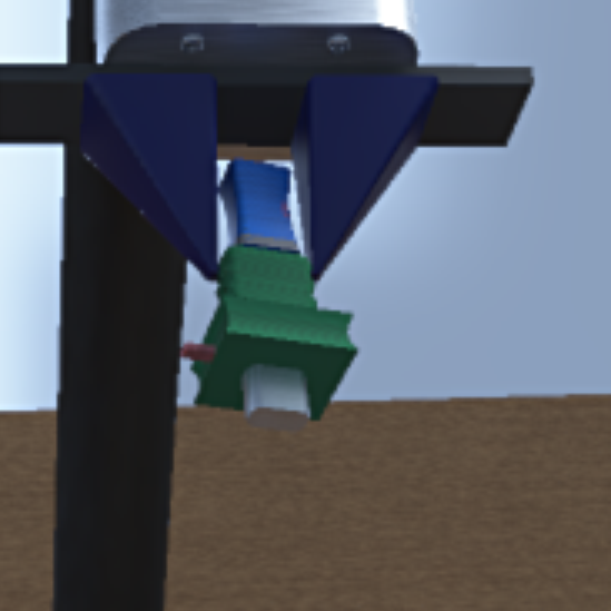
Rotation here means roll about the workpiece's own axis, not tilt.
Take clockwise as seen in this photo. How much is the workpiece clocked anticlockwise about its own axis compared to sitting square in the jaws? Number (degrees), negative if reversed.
-10
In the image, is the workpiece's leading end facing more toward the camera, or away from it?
toward
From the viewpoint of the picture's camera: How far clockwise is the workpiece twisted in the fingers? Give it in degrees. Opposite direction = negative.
10
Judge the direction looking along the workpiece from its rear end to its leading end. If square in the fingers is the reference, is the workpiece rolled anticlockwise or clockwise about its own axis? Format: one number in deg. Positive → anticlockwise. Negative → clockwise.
10
